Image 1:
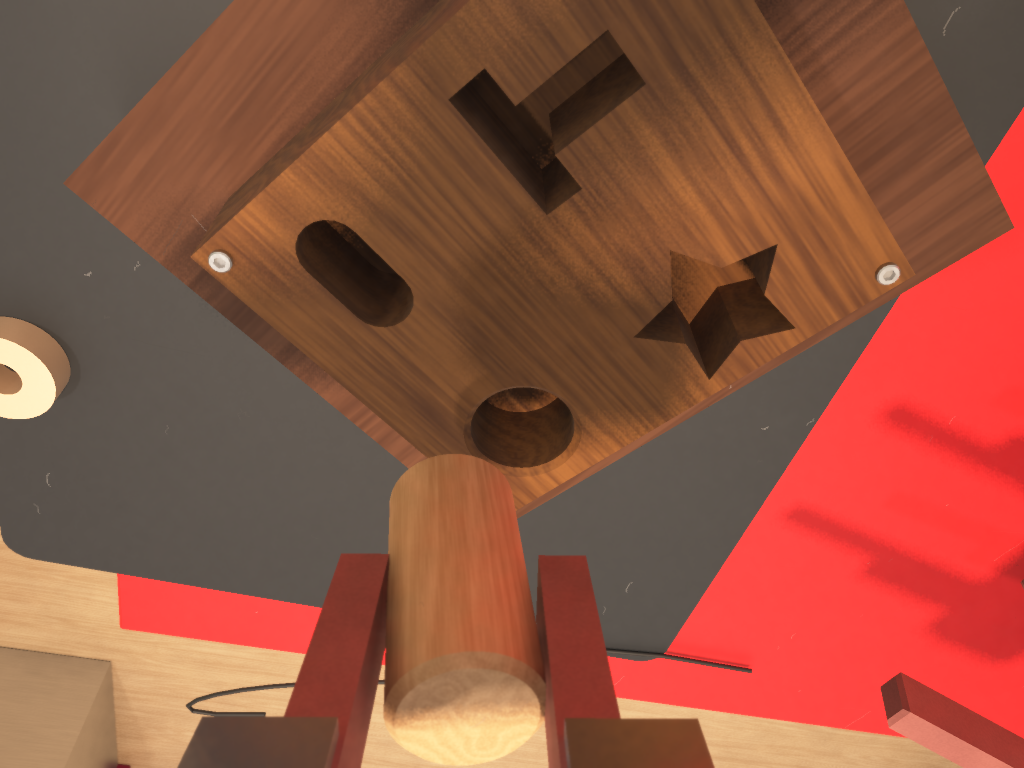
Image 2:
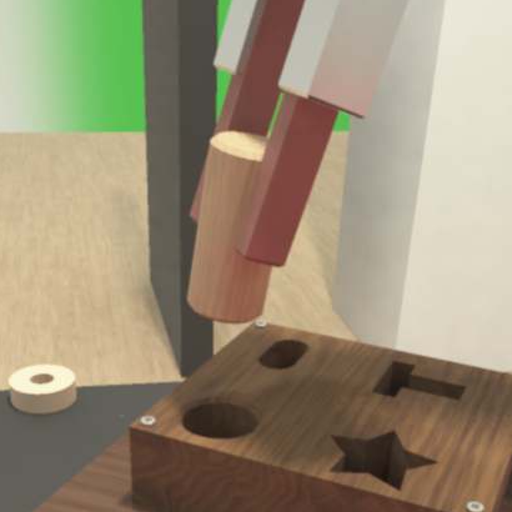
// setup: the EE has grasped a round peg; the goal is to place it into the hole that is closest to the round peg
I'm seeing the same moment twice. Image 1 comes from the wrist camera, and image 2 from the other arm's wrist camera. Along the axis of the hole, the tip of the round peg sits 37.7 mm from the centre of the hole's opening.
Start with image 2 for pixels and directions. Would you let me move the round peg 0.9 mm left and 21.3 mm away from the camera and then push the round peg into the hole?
Not yet. That move goes the wrong way. Swing the round peg's rear end 8 deg left and 2 deg away from the camera, pivoting on its tip. Move the round peg 0.9 mm left and 21.3 mm towards the camera. Then slide it straight in.
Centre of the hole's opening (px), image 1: (522, 433)
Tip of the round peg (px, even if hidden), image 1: (451, 499)
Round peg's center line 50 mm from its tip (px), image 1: (463, 656)
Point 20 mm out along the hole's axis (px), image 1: (524, 479)
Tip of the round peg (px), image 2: (224, 308)
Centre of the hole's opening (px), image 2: (220, 416)
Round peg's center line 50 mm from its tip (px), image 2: (246, 183)
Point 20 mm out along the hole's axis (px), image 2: (221, 372)
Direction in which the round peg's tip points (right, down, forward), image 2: [-0.18, 0.82, 0.55]
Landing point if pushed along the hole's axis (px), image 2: (222, 392)
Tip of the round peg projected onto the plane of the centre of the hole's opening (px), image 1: (457, 407)
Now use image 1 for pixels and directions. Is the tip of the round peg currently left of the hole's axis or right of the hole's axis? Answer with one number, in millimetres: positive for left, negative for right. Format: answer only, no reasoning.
19.1
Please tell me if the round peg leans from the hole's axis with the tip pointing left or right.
Left
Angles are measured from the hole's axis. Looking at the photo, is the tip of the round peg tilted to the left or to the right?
To the left.
